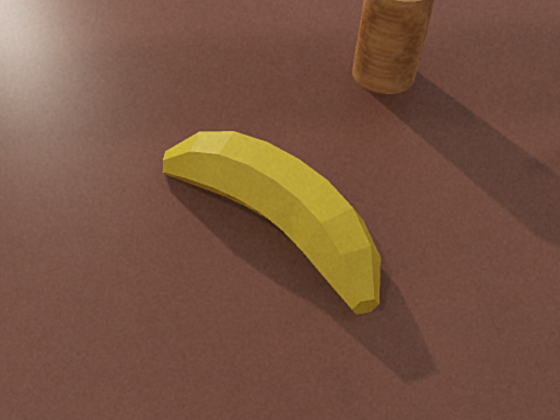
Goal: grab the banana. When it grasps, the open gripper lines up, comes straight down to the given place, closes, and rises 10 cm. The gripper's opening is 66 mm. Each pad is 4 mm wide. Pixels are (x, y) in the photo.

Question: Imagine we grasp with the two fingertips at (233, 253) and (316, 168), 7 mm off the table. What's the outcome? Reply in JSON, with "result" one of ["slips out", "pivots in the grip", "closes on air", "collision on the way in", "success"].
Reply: {"result": "success"}
